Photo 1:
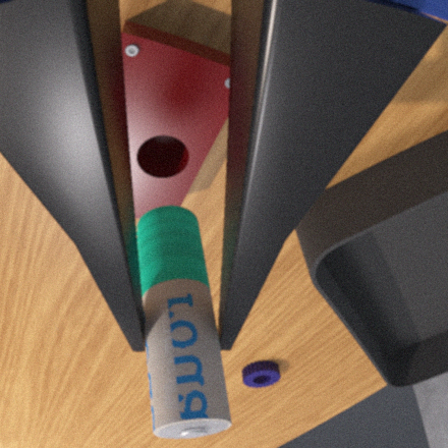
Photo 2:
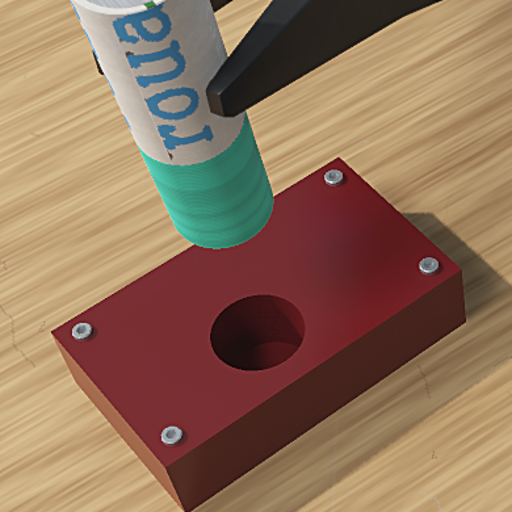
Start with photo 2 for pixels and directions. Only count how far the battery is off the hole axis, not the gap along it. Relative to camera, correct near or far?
Far
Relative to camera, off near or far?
Near
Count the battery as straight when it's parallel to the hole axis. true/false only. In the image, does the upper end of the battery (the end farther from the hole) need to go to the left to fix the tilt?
false
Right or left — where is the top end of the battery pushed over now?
It is pushed over to the left.
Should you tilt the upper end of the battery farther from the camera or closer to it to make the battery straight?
farther
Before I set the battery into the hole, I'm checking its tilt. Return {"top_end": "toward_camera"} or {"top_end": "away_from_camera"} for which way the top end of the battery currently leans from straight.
{"top_end": "toward_camera"}
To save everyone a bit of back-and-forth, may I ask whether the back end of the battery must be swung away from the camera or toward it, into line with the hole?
Away
